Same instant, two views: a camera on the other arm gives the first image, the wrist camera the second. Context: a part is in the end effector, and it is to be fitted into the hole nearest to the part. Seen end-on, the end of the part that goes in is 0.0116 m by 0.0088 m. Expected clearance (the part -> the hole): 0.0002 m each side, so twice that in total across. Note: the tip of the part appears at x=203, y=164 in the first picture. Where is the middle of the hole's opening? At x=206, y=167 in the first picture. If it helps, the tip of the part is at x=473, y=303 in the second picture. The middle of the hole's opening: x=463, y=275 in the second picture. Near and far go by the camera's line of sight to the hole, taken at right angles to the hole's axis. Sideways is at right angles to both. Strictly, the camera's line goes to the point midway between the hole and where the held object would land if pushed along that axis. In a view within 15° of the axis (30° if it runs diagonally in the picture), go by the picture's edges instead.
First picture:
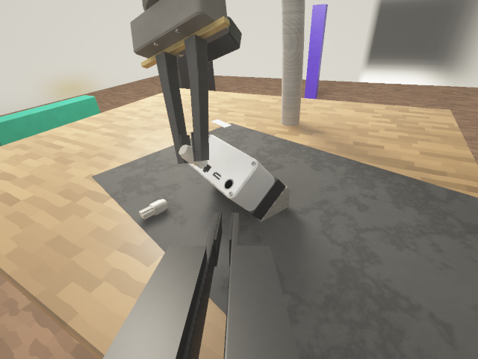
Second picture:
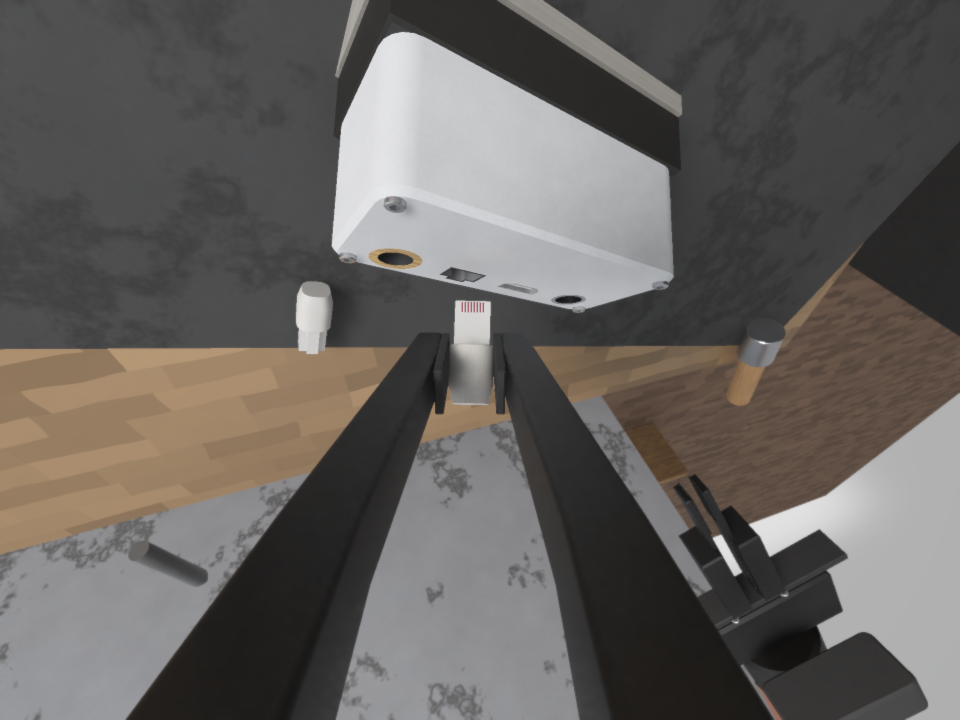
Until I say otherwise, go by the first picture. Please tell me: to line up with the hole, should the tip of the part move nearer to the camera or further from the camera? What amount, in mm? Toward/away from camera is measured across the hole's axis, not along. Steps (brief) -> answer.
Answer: The first picture: tip at x=203, y=164, hole at x=206, y=167
The second picture: tip at x=473, y=303, hole at x=463, y=275
Let g be the gap along the axis, d the offset away from the first picture's camera, and s the offset downward in the first picture
s ≈ -0.6 mm
In the first picture it looks 5.0 mm out along the axis: 0.79 g + 0.61 d = 5.0
In the second picture it looks 9.3 mm out along the axis: 0.94 g - 0.16 d + 0.3 s = 9.3
Solving: g = 9.4 mm, d = -4.0 mm
Final answer: 4.0 mm further

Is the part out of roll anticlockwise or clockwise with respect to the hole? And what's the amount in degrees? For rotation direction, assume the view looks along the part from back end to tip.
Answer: 32° anticlockwise
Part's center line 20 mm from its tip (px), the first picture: x=191, y=156
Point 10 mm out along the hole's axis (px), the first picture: x=201, y=163
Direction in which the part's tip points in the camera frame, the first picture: [0.55, 0.44, 0.71]
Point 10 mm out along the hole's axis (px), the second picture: x=462, y=303
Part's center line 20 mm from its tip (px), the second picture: x=471, y=361
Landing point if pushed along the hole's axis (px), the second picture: x=473, y=276
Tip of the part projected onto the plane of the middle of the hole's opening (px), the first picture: x=208, y=168

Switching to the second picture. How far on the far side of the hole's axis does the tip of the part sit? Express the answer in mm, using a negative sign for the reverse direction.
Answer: 1.4
